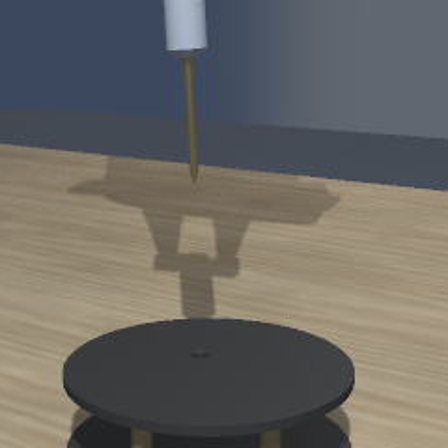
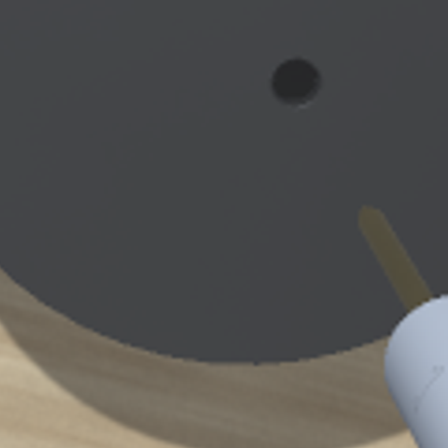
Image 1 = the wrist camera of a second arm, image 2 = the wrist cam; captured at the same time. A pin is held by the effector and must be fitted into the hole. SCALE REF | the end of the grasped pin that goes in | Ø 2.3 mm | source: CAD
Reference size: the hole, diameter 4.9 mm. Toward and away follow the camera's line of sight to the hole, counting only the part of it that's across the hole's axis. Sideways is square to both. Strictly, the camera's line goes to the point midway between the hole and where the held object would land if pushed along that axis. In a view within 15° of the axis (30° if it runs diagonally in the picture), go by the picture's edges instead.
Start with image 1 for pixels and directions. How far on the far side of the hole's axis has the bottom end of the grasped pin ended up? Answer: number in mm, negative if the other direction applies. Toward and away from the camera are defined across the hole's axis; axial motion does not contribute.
-2.2
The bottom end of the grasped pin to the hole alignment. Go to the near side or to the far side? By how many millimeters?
Far side, 2.2 mm
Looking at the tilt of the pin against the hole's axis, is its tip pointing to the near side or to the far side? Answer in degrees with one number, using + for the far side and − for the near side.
-1
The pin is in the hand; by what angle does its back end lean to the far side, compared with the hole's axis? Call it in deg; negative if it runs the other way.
+1
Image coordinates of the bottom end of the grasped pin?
(194, 183)
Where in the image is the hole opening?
(199, 354)
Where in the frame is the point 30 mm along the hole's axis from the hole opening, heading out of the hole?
(198, 248)
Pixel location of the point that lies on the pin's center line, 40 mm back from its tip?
(185, 27)
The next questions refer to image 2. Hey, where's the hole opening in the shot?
(296, 84)
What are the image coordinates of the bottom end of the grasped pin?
(363, 207)
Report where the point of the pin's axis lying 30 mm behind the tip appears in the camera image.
(439, 337)
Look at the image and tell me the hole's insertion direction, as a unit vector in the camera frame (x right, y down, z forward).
[-0.04, -0.38, 0.92]
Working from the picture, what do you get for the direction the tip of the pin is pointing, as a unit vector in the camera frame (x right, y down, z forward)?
[-0.09, -0.38, 0.92]
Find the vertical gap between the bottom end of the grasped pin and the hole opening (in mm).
48.0 mm
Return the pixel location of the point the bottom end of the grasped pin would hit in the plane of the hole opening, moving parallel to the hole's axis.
(297, 62)
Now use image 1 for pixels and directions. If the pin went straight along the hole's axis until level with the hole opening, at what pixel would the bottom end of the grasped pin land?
(197, 357)
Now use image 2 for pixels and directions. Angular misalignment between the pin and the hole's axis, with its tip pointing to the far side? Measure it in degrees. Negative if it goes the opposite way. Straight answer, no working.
-1
